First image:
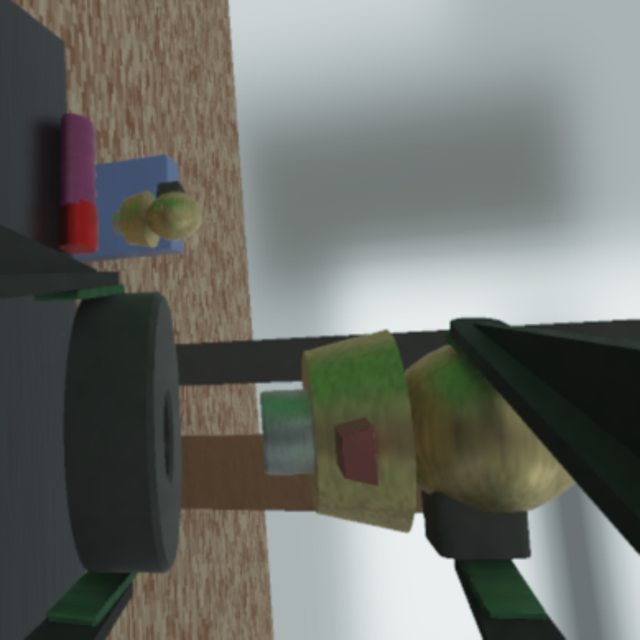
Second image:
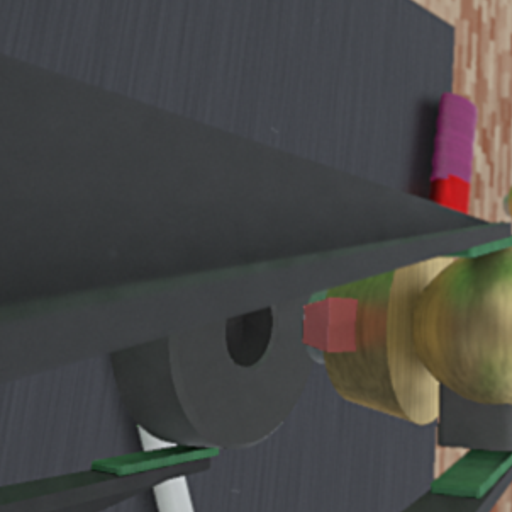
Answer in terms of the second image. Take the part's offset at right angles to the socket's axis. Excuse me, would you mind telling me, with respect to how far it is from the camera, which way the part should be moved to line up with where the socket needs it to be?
Farther from the camera
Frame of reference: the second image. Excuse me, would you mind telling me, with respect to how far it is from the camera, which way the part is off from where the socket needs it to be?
Too near the camera
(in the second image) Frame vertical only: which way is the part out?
Toward the top
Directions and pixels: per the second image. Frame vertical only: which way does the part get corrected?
Toward the bottom
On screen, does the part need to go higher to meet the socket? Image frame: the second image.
No
